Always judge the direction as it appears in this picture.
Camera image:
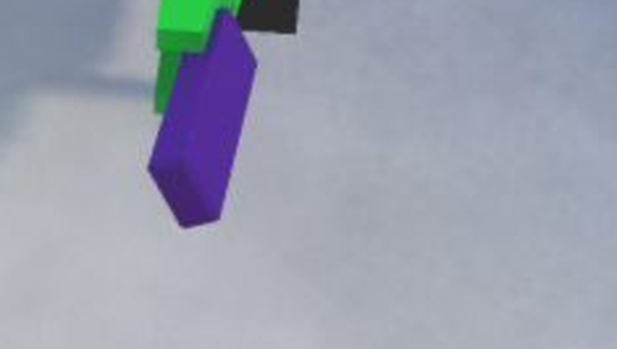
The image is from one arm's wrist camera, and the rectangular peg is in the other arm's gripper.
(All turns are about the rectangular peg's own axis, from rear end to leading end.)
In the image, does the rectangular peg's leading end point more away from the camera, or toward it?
toward

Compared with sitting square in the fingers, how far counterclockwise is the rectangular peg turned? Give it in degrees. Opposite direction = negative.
26.9
